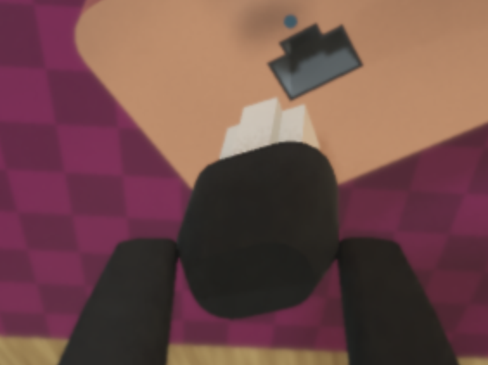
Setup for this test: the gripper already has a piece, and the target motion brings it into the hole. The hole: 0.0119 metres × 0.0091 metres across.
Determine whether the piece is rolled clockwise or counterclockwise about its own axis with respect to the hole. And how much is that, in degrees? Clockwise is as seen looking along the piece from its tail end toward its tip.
9 degrees clockwise
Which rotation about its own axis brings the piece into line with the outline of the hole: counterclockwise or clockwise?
counterclockwise
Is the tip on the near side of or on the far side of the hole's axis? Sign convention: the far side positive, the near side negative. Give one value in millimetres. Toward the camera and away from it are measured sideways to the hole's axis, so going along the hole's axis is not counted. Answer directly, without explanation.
1
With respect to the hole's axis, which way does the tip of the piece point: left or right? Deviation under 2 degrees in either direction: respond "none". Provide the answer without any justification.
right
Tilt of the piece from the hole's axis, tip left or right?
right
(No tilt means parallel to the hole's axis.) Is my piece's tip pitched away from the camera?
Yes.
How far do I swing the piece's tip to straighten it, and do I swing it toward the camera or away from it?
10°, toward the camera
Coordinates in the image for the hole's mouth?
[315, 64]
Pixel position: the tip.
[273, 135]
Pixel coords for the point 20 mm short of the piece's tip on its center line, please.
[261, 211]
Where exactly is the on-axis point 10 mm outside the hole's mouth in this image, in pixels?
[319, 100]
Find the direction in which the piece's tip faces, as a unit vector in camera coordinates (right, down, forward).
[0.11, -0.61, 0.78]
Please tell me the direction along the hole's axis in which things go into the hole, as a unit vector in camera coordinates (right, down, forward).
[0.02, -0.73, 0.68]
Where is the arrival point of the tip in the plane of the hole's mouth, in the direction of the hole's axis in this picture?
[271, 74]
